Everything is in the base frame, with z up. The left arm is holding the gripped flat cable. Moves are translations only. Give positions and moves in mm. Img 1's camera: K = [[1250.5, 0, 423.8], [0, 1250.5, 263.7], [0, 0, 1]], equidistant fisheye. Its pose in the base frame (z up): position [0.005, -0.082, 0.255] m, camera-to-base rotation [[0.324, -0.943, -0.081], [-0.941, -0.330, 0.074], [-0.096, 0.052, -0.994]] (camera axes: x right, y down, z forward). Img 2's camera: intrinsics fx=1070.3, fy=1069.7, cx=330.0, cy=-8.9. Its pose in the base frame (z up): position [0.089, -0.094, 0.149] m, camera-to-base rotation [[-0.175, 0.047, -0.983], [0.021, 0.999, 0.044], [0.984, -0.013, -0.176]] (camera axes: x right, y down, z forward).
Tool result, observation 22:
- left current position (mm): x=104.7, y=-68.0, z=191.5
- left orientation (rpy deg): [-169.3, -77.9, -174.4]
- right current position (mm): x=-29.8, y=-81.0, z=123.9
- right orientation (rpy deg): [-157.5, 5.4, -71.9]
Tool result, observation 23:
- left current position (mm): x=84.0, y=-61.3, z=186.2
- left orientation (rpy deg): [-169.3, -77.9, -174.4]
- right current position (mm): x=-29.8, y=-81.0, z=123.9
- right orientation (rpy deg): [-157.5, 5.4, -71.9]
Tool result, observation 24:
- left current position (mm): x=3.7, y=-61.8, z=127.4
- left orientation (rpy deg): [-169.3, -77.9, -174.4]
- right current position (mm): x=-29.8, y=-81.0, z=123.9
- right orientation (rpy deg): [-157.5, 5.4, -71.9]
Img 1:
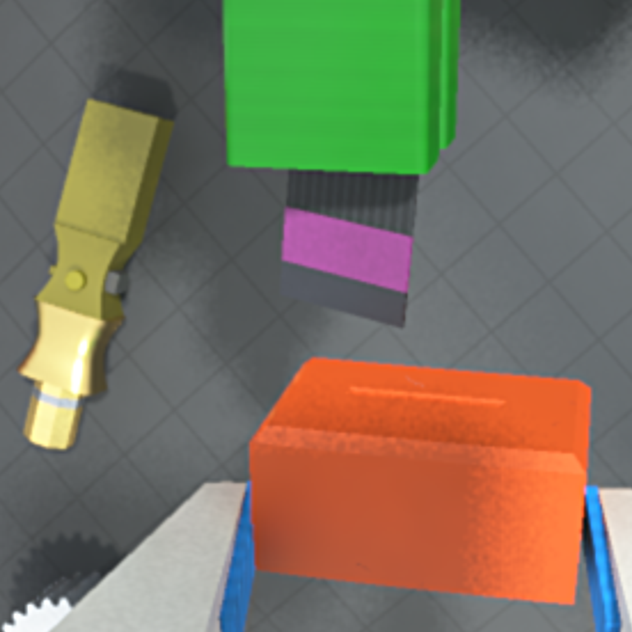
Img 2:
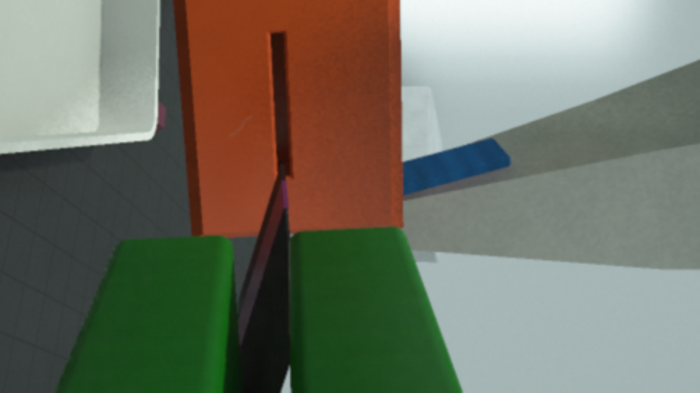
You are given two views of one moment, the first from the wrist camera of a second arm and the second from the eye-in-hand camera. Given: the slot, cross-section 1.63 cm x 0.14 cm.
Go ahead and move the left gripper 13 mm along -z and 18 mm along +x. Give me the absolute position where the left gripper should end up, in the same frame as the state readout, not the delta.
x=21.7, y=-61.8, z=114.4
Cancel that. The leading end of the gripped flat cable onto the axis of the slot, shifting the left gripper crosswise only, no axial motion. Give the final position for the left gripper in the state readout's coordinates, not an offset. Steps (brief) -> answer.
Now at x=3.7, y=-61.8, z=127.4
Move by x=2.1, y=-9.6, z=2.7
x: 3.7 + 2.1 = 5.8
y: -61.8 - 9.6 = -71.4
z: 127.4 + 2.7 = 130.1
Final answer: x=5.8, y=-71.4, z=130.1
